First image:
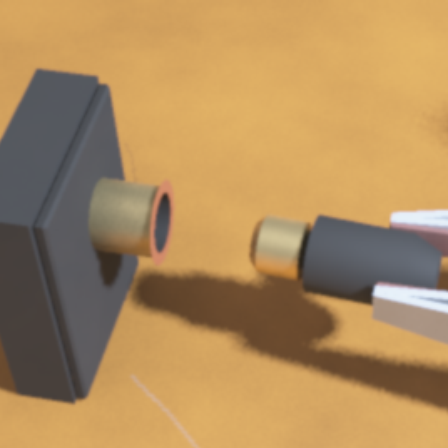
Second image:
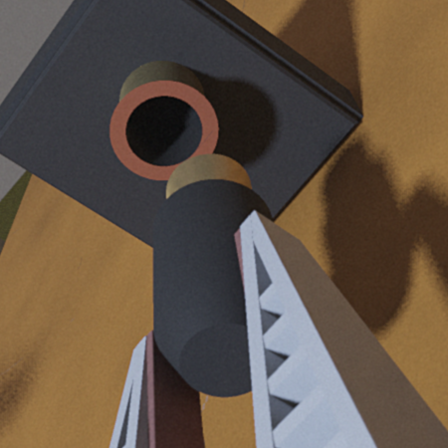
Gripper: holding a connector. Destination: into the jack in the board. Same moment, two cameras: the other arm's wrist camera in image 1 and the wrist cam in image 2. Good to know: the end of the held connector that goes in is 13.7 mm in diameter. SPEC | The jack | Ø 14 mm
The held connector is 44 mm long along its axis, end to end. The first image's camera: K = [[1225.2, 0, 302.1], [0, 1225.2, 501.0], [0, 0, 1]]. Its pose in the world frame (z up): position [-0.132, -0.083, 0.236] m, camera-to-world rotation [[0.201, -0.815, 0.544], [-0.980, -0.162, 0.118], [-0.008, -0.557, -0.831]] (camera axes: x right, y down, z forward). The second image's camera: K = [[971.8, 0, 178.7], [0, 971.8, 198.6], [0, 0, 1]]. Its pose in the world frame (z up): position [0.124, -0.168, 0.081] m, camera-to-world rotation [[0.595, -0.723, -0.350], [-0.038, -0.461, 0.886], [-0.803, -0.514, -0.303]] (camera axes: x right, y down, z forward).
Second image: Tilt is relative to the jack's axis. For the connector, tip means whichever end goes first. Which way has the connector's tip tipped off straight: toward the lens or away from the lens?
Toward the lens, by 3°.
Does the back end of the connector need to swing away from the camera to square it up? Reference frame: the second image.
No
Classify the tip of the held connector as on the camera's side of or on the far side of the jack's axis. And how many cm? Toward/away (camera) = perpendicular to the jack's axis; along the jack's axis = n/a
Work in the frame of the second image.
0.1 cm to the far side
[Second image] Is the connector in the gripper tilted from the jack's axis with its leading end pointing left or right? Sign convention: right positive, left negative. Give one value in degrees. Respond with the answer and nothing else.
+1
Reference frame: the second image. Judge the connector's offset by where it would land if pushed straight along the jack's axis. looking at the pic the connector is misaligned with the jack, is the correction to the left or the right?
to the left
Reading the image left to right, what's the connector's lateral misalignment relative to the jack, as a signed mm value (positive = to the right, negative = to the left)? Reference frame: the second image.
+7 mm
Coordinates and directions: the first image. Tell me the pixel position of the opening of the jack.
(162, 222)
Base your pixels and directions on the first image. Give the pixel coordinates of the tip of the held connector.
(255, 242)
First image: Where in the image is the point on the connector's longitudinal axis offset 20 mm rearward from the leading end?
(337, 258)
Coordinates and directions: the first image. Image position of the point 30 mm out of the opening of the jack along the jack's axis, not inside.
(288, 240)
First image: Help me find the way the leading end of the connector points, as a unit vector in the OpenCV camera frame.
[-0.97, -0.22, 0.13]
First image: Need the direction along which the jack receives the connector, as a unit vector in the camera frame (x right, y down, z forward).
[-0.98, -0.16, 0.12]
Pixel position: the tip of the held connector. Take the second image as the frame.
(208, 185)
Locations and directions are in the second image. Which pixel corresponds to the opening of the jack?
(164, 131)
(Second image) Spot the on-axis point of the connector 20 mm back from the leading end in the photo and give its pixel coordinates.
(215, 254)
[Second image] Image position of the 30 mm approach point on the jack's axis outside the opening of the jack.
(168, 209)
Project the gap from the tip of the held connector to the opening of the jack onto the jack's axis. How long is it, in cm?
2.1 cm
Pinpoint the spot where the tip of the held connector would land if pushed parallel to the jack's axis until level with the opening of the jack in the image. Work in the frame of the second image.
(200, 133)
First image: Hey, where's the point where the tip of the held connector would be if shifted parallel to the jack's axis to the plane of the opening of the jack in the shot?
(168, 229)
